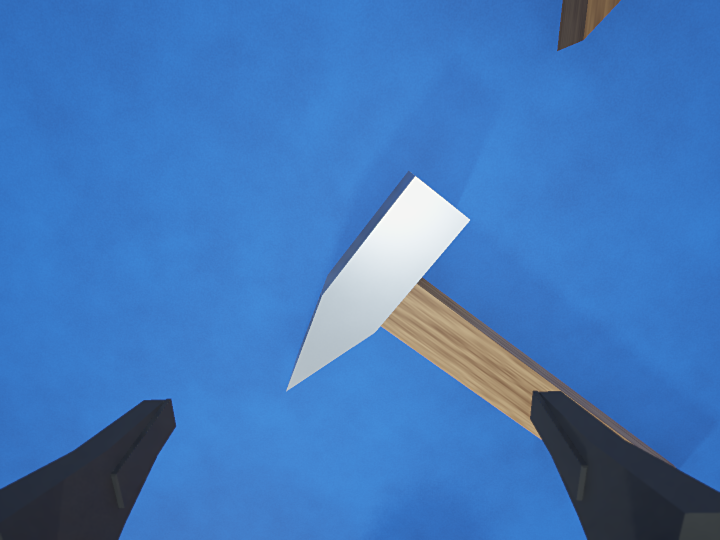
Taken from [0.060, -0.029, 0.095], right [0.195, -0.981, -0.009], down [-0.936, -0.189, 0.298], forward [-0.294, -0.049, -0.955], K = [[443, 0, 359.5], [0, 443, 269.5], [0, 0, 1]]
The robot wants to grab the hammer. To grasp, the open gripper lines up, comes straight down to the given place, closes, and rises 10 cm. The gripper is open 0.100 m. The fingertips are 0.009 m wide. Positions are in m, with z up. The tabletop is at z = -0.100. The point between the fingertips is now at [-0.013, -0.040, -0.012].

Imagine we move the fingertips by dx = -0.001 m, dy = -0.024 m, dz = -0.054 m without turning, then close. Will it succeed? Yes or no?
No

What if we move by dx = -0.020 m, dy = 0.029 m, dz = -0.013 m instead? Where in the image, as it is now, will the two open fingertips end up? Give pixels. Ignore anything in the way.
[96, 422] and [408, 416]

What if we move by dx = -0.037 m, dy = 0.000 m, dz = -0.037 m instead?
[206, 435] and [466, 429]

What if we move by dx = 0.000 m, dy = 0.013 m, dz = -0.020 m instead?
[158, 367] and [467, 360]

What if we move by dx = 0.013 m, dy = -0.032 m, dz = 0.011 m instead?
[287, 416] and [687, 408]

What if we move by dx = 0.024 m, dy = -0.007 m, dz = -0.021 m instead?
[229, 308] and [550, 300]

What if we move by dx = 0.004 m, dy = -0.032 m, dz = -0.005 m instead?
[290, 408] and [635, 401]

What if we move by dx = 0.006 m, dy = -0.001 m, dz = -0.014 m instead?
[197, 367] and [523, 359]

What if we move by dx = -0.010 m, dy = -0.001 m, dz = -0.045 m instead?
[223, 362] and [483, 356]
